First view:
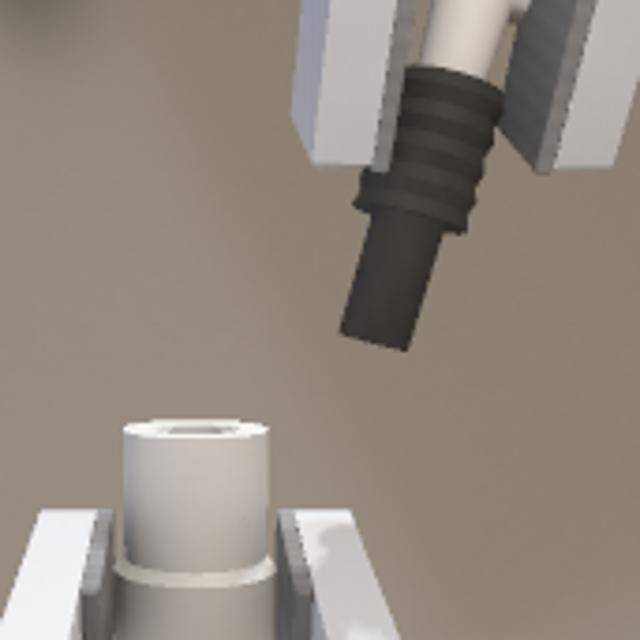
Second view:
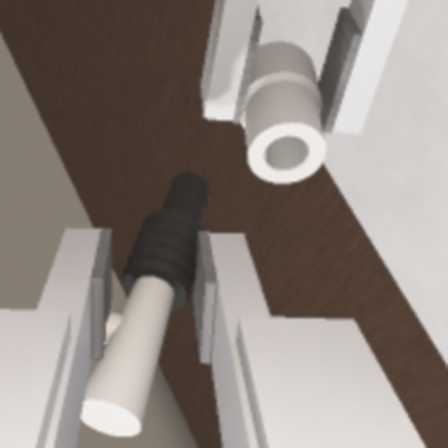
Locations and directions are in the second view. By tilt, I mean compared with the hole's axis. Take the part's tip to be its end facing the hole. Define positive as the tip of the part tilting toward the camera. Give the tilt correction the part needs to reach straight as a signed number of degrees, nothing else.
2

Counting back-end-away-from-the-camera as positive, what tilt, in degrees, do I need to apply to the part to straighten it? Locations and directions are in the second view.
2 degrees

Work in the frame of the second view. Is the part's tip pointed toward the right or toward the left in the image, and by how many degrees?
Toward the right, 14°

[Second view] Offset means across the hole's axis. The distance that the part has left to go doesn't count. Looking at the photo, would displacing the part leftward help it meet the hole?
No
